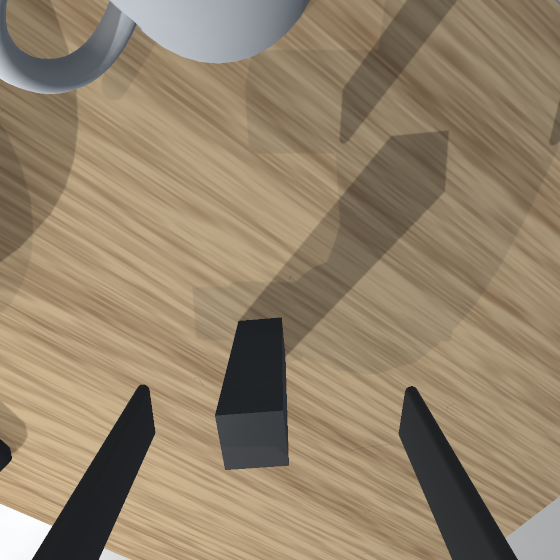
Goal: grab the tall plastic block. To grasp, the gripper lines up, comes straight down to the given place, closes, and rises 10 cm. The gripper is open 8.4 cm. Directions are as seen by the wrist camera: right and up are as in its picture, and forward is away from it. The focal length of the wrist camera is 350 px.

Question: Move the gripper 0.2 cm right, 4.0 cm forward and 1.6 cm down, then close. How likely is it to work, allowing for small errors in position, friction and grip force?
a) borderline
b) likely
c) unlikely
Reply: b

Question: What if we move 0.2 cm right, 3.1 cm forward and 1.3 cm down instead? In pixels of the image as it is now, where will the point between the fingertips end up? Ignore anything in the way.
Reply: (283, 414)

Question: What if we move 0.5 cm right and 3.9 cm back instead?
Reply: (299, 476)

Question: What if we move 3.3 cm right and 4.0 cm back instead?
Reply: (424, 478)
